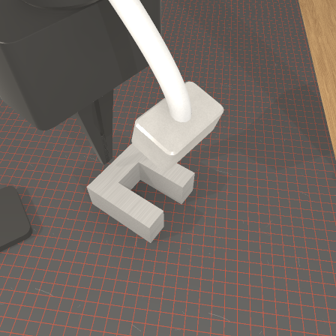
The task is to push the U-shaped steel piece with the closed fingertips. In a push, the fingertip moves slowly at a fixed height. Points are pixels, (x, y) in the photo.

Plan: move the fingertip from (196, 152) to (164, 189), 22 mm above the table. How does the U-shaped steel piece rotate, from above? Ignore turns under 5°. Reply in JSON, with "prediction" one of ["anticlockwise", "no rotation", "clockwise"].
{"prediction": "clockwise"}
